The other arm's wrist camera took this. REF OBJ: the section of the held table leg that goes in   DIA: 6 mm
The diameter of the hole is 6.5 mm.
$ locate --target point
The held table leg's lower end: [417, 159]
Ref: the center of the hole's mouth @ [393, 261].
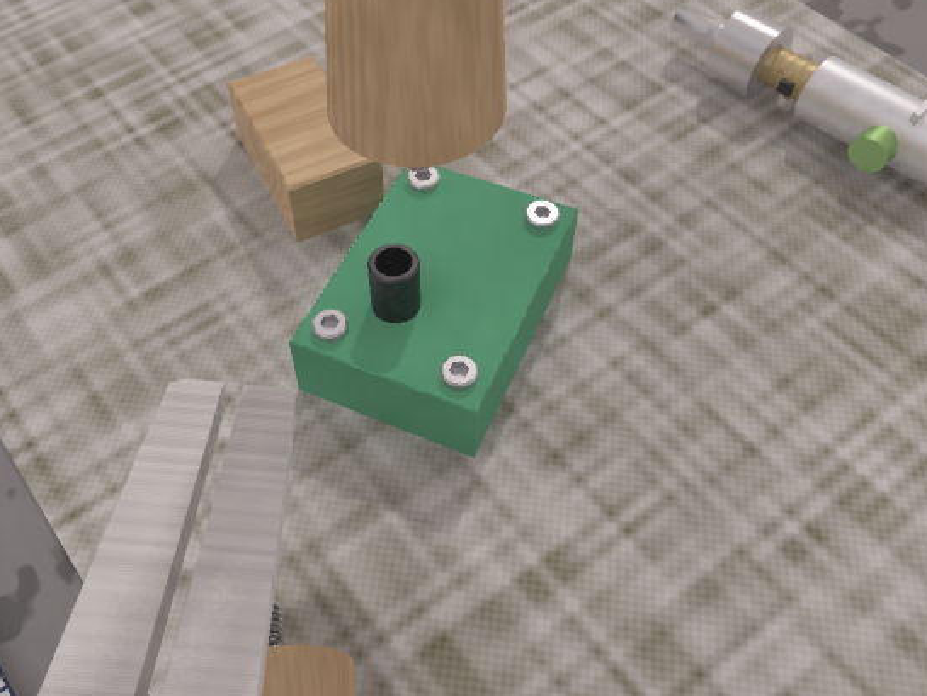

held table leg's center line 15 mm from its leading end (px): [415, 78]
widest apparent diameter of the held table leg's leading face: 39 px
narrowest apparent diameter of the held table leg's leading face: 27 px
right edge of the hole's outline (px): [412, 260]
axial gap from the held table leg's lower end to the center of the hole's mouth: 23.7 mm
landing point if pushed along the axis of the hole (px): [420, 262]
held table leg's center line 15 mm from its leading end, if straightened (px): [415, 78]
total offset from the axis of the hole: 4.6 mm
